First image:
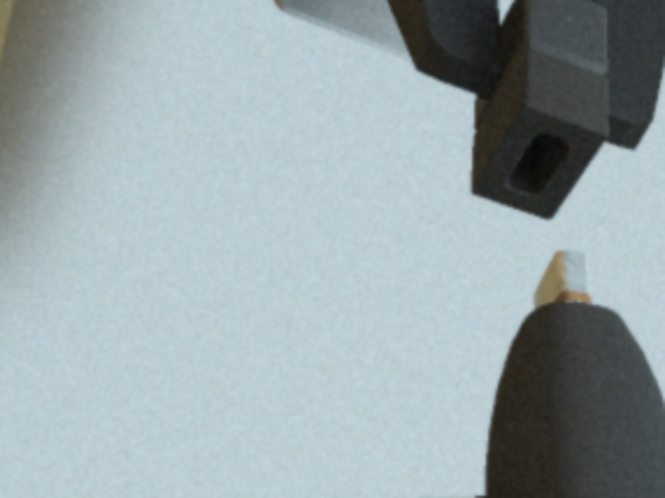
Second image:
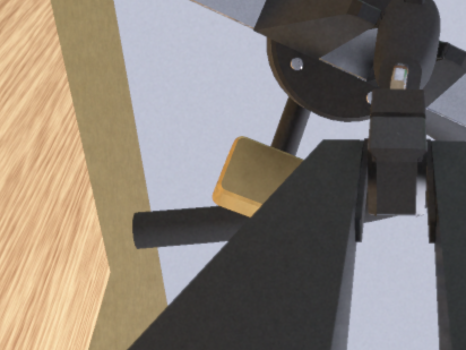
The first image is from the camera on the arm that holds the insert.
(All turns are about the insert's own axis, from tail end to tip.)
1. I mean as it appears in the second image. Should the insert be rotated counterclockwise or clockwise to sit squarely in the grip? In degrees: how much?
Clockwise, 21.0 deg
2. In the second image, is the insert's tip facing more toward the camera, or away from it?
Toward
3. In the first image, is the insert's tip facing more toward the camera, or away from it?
Away
